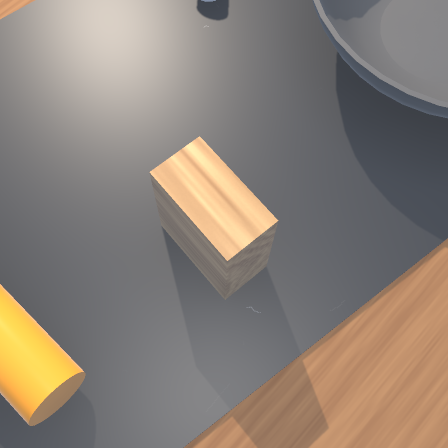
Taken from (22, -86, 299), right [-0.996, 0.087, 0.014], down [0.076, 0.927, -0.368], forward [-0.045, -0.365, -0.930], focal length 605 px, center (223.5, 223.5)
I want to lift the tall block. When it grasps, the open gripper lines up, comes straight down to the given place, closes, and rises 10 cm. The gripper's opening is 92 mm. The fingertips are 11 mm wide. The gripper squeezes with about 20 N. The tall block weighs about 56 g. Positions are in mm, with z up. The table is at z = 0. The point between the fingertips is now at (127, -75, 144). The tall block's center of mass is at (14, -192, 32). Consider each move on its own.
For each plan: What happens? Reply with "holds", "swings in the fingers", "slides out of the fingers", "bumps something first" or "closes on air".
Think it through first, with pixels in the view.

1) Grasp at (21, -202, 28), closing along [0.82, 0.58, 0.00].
Open fingertips: (120, 265) and (267, 153)
Their height above the table: 28 mm
Way in: clear.
The fingers overlap it by 35 mm from their tips.
Width at the pads: 27 mm
Once gripped, the pads press on it head-on.
Weight: about 56 g
Center of mass: (213, 223), 12 mm horizontally from the middle of where it's gripped
The pads can hold that.
Answer: holds

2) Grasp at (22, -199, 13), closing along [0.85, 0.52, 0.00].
Open fingertips: (120, 276) and (268, 176)
Their height above the table: 13 mm
Way in: clear.
The fingers overlap it by 50 mm from their tips.
Width at the pads: 28 mm
Once gripped, the pads press on it head-on.
Weight: about 56 g
Center of mass: (213, 223), 10 mm horizontally from the middle of where it's gripped
The pads can hold that.
Answer: holds

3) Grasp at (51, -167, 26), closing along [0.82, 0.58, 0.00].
Open fingertips: (56, 346) and (214, 223)
Their height above the table: 26 mm
Way in: a finger hits the tall block at (206, 183).
Answer: bumps something first

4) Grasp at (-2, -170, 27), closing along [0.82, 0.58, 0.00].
Open fingertips: (173, 329) and (321, 208)
Their height above the table: 27 mm
Way in: clear.
The fingers overlap it by 36 mm from their tips.
Width at the pads: 27 mm
Once gripped, the pads press on it head-on.
Weight: about 56 g
Center of mass: (213, 223), 25 mm horizontally from the middle of where it's gripped
The pads can hold that.
Answer: holds

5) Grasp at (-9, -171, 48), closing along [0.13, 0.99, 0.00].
Open fingertips: (267, 355) and (271, 156)
Their height above the table: 48 mm
Way in: clear.
The fingers overlap it by 15 mm from their tips.
They meet a corner or a slope.
That's too steep for friction to hold.
Answer: slides out of the fingers

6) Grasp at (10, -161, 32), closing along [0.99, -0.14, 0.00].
Open fingertips: (127, 278) and (328, 290)
Their height above the table: 32 mm
Way in: clear.
The fingers overlap it by 32 mm from their tips.
They meet a corner or a slope.
That's too steep for friction to hold.
Answer: slides out of the fingers
